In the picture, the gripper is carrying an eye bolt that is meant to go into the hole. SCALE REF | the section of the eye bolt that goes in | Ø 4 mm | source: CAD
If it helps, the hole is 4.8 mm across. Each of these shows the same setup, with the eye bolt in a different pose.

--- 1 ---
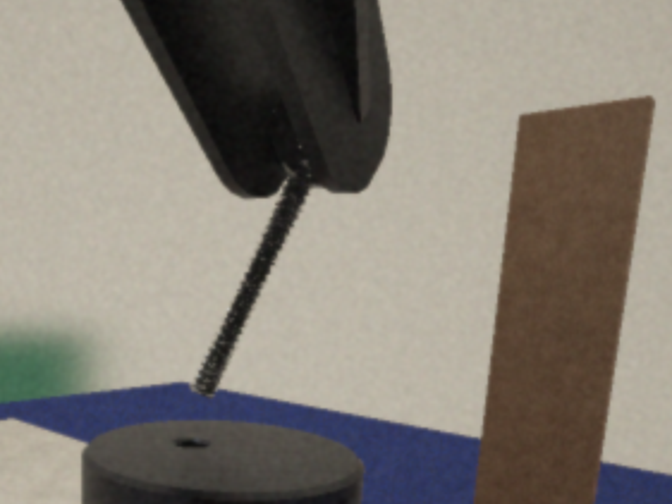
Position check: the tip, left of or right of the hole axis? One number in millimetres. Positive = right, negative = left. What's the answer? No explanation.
+1.1
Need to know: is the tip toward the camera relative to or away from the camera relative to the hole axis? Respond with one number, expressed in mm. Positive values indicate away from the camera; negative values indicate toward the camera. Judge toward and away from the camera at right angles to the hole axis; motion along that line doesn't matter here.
+5.8
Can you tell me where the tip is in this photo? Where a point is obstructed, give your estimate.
(201, 393)
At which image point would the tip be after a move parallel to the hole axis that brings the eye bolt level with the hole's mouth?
(199, 433)
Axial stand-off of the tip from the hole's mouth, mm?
6.0 mm

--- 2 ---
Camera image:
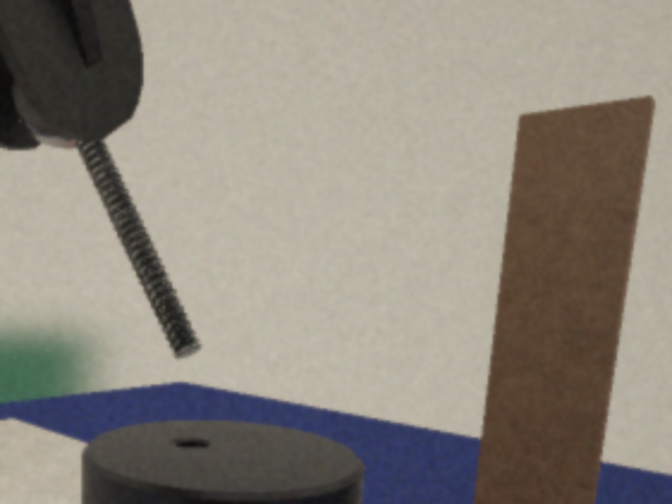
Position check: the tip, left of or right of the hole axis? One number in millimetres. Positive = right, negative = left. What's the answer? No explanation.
-0.8
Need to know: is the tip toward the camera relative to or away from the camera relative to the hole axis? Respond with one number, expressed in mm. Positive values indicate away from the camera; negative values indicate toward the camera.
-5.0
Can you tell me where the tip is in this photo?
(188, 353)
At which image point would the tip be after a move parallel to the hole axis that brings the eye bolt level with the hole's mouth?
(185, 452)
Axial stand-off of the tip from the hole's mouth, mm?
12.9 mm

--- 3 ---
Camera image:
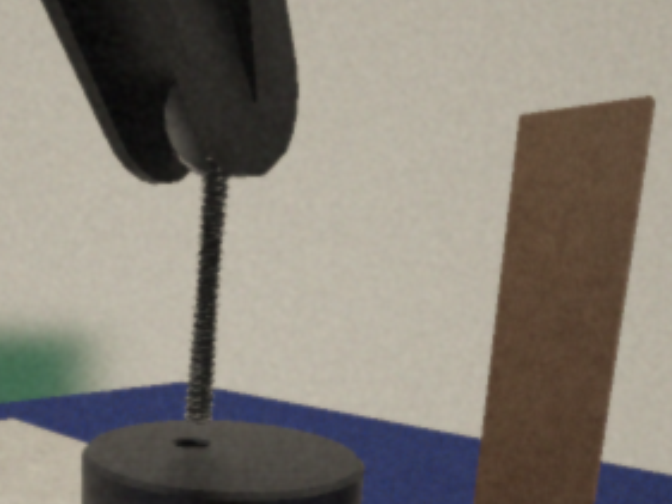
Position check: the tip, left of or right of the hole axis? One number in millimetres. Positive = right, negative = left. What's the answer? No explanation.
+0.7
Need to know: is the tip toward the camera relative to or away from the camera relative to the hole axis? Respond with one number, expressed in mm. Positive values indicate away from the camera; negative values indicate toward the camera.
+1.2
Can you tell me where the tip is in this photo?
(198, 420)
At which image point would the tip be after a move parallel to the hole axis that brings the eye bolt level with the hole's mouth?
(197, 440)
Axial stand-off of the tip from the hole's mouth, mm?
2.9 mm

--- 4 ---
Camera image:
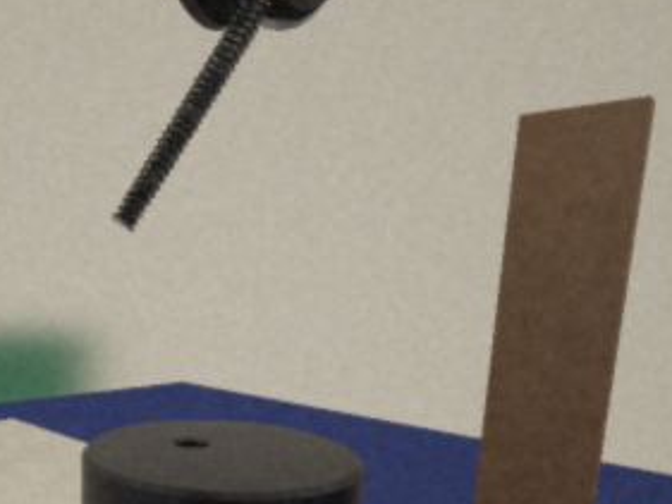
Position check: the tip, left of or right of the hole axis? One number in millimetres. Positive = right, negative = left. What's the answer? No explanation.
-10.4
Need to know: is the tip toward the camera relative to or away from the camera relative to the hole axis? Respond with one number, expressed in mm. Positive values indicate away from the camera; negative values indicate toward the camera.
+5.1
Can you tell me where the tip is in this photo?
(121, 225)
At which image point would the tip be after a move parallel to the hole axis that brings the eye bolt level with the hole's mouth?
(118, 432)
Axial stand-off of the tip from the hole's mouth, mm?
29.0 mm
